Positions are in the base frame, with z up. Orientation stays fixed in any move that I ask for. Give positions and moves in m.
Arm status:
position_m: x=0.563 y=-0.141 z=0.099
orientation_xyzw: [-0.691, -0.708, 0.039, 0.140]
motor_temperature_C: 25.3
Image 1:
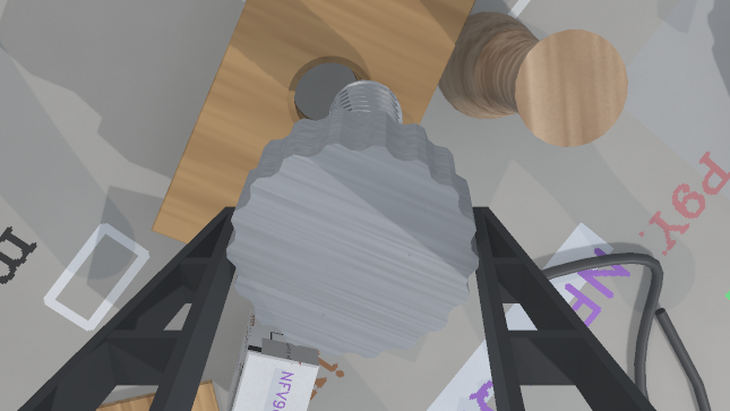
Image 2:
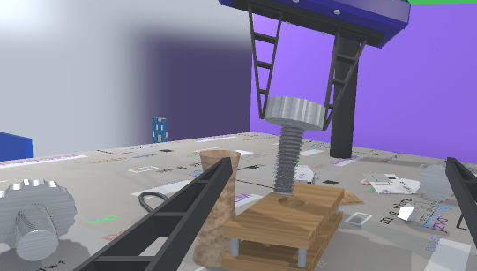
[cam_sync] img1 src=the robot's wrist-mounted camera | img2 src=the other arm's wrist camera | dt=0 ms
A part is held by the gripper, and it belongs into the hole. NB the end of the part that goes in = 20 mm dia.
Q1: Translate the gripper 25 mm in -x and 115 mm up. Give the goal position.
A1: x=0.538 y=-0.141 z=0.214

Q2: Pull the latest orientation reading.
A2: [-0.691, -0.708, 0.039, 0.140]
